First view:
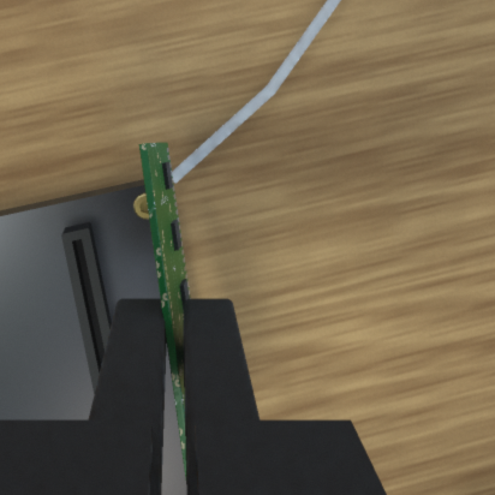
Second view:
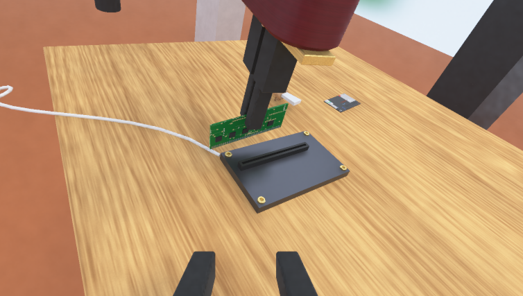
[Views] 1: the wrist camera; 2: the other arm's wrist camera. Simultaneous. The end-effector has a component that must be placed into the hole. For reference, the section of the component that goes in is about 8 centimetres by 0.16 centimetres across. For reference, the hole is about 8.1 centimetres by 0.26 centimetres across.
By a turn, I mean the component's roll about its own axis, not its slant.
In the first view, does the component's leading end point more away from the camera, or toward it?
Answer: Away

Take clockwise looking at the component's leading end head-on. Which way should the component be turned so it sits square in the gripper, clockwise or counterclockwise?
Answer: Counterclockwise
